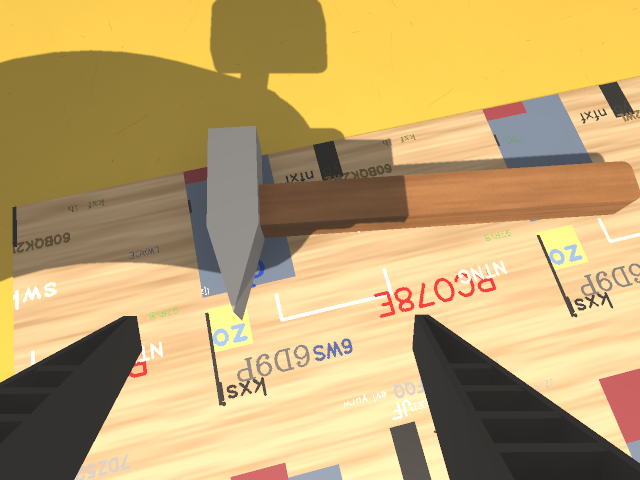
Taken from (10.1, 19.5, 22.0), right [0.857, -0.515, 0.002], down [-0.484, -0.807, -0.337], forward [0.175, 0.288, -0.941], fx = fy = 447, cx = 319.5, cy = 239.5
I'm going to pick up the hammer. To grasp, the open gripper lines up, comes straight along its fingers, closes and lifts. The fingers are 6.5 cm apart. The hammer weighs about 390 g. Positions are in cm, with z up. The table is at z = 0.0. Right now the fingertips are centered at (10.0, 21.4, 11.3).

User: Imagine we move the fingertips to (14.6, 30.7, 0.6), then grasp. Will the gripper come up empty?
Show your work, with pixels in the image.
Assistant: Open fingertips: (224, 167) and (344, 167)
Their height above the table: 0.6 cm
Way in: a finger hits the hammer at (210, 187).
Answer: Yes.
